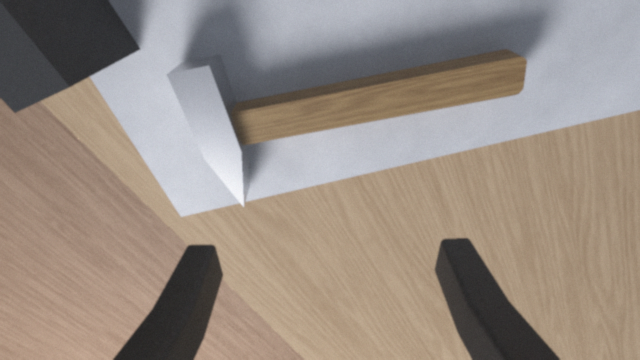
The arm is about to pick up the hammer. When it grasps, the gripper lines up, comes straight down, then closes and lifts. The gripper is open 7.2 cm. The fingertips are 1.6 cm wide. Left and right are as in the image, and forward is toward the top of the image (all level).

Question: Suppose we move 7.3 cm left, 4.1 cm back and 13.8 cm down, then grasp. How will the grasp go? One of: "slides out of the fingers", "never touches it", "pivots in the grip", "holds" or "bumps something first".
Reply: holds
